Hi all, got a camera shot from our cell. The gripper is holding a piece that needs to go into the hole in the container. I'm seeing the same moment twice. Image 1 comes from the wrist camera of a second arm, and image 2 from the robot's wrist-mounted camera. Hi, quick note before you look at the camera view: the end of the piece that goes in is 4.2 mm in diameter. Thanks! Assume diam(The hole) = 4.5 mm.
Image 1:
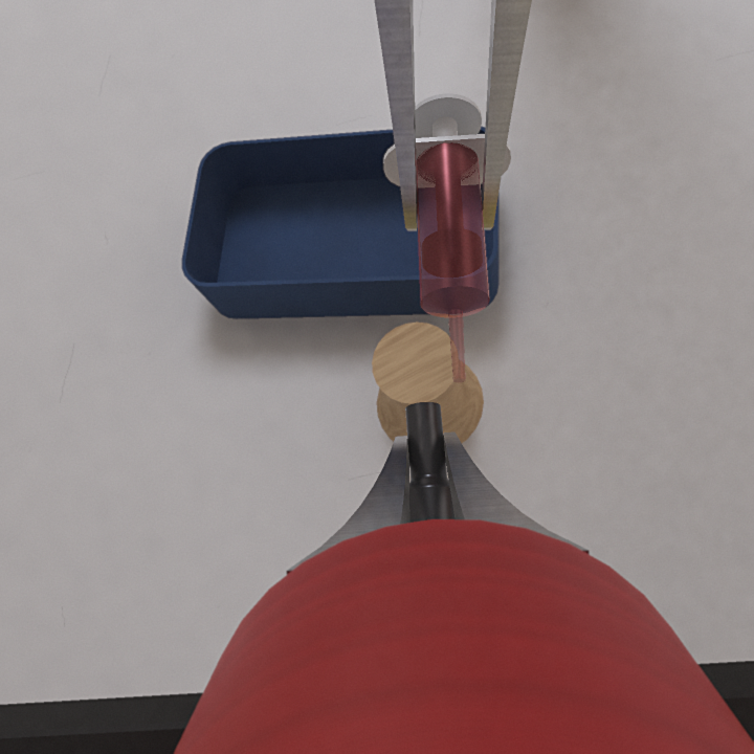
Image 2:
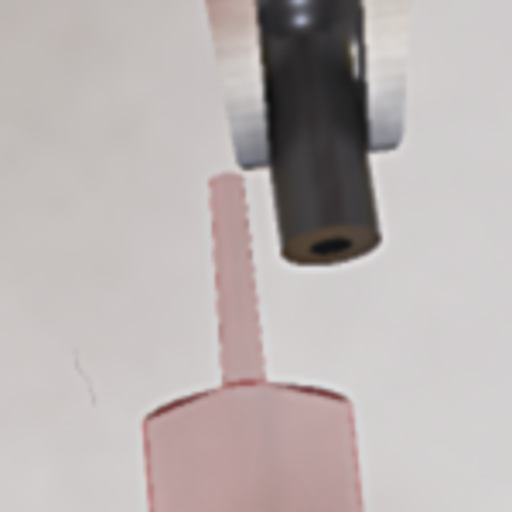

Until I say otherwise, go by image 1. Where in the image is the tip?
(459, 380)
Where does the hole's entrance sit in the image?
(423, 407)
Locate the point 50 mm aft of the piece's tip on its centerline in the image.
(450, 223)
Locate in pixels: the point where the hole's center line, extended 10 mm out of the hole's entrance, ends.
(420, 376)
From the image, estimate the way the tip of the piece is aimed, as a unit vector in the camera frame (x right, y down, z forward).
[0.02, 0.94, -0.34]
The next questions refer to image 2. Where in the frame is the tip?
(226, 180)
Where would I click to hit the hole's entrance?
(331, 246)
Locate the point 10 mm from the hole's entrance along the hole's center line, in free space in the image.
(344, 336)
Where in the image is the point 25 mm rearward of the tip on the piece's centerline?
(248, 433)
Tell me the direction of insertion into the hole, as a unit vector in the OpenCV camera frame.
[-0.12, -0.97, 0.24]
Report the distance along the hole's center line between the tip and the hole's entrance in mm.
0 mm
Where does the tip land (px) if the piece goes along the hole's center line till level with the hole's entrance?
(225, 178)
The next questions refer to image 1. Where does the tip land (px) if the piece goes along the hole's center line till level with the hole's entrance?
(459, 381)
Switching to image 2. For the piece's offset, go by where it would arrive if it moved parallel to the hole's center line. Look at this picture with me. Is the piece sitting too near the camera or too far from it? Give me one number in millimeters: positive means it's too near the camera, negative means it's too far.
+21 mm
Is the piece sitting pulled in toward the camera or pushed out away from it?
Pulled in toward the camera, 21 mm.
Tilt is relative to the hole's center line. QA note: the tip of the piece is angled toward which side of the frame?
Right
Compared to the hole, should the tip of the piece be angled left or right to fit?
Left.
